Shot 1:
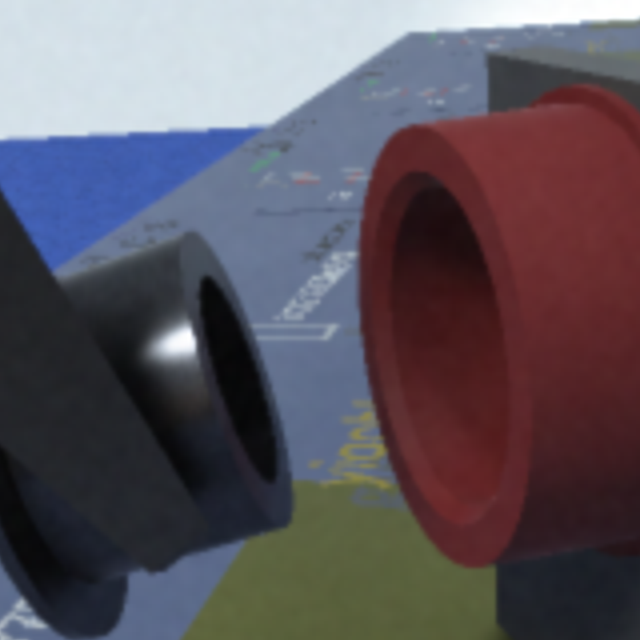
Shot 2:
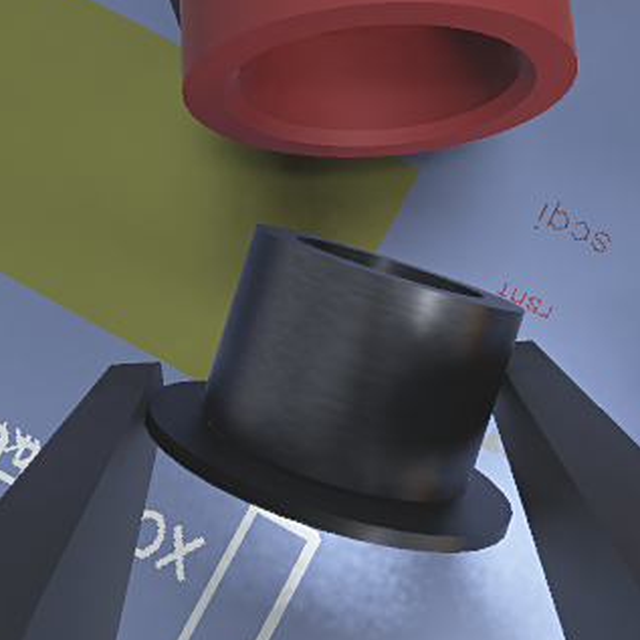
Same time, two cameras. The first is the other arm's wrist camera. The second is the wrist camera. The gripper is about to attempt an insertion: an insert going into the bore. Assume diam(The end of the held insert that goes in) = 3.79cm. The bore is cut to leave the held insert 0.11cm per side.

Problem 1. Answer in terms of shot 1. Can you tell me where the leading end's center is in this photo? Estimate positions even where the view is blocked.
[239, 379]

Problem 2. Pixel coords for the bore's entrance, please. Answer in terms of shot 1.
[433, 350]

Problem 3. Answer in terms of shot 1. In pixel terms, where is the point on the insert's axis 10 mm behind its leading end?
[164, 403]

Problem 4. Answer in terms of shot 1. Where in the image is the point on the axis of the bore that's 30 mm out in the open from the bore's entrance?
[199, 388]

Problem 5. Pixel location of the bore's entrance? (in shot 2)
[379, 95]

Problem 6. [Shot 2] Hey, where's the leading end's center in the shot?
[390, 266]

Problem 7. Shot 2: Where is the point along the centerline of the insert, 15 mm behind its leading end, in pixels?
[356, 371]

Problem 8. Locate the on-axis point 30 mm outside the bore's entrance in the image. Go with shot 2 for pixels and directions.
[394, 304]

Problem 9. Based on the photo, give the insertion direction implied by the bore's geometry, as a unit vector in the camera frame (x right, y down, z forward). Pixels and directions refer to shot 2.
[-0.06, -0.97, 0.23]

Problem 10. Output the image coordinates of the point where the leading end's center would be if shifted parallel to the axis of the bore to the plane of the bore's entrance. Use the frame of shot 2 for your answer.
[378, 94]

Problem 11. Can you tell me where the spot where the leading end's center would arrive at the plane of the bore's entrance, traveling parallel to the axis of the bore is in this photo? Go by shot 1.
[432, 347]

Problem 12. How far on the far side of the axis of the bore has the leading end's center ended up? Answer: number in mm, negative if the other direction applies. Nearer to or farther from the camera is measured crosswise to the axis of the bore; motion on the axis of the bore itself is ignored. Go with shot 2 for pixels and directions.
-0.3

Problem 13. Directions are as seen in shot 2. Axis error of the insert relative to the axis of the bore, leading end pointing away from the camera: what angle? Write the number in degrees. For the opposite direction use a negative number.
-16

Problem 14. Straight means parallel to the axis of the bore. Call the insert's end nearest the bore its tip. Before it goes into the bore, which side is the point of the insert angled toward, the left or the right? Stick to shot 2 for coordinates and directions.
It's angled toward the right.

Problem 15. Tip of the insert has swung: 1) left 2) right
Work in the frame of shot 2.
2
